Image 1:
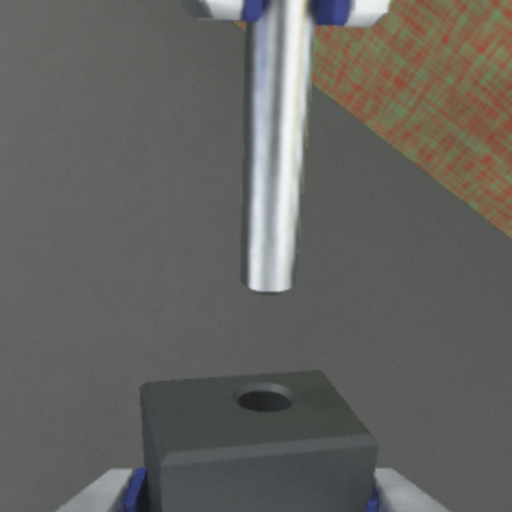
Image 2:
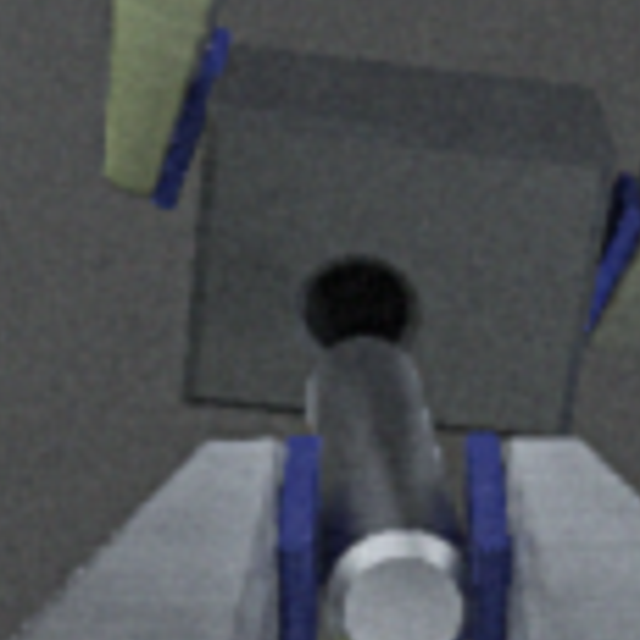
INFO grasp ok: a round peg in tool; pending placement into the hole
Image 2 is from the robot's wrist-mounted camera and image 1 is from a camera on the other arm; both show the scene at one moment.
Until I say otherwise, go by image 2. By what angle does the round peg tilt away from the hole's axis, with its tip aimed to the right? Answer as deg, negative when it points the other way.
-3
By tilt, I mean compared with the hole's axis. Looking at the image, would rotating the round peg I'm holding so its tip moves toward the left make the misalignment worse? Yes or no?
Yes
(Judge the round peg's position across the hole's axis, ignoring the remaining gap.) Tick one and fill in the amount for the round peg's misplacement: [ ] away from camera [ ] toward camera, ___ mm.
Toward camera, 1.2 mm
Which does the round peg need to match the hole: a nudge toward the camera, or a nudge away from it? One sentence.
It needs a nudge away from the camera.
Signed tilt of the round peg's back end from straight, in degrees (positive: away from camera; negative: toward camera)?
-8°
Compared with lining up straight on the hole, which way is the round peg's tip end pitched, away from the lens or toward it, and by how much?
Away from the lens, 8°
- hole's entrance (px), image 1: [264, 396]
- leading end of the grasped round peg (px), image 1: [267, 285]
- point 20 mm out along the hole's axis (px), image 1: [269, 289]
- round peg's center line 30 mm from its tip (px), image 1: [277, 78]
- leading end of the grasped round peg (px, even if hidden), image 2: [363, 388]
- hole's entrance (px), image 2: [356, 315]
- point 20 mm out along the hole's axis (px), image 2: [353, 396]
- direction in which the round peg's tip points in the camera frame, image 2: [-0.06, -0.30, 0.95]
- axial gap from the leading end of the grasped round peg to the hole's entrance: 21.1 mm
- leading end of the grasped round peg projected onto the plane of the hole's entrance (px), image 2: [366, 303]
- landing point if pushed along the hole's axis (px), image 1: [262, 400]
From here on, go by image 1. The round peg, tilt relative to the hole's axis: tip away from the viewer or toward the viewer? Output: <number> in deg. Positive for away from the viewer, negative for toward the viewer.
8
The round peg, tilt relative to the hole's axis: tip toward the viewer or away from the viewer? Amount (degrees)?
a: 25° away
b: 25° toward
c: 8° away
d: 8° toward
c
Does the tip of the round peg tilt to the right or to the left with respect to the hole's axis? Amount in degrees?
0°
